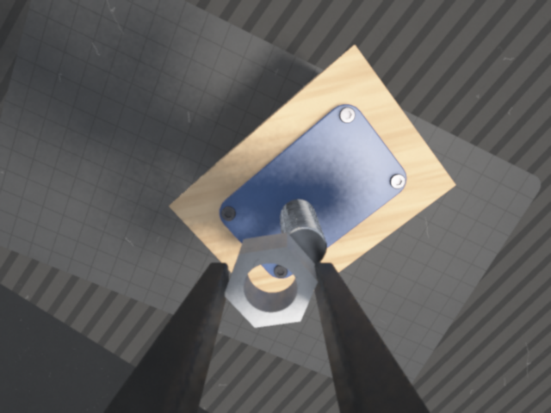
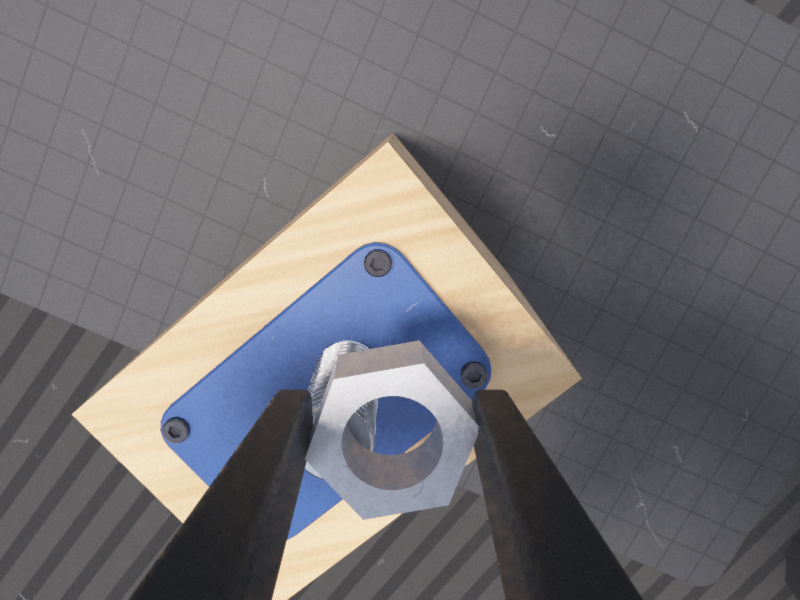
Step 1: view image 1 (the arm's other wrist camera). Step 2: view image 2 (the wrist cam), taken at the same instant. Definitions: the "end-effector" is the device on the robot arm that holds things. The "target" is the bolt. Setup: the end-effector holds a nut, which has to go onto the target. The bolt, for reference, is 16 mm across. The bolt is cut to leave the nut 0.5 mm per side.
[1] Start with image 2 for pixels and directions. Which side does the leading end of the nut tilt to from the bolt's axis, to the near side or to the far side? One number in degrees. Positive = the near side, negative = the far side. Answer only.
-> -1

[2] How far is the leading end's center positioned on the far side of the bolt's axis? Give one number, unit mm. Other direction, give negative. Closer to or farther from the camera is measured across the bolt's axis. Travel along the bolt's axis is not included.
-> -8.6

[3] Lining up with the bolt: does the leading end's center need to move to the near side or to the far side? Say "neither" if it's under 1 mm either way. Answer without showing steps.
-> Far side

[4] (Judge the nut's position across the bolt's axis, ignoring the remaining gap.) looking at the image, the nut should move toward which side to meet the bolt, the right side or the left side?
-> the left side

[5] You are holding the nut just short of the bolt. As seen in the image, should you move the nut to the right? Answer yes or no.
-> No
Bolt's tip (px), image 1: (304, 248)
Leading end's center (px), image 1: (272, 270)
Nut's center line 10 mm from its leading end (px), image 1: (270, 283)
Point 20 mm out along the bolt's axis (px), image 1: (309, 272)
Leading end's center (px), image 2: (391, 412)
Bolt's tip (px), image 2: (332, 444)
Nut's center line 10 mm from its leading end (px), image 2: (392, 434)
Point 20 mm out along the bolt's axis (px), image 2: (321, 499)
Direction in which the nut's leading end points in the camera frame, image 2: [-0.03, -0.23, 0.97]
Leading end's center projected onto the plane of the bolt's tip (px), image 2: (391, 409)
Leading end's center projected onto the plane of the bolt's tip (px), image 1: (272, 268)

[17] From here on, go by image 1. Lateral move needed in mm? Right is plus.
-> 11.8 mm
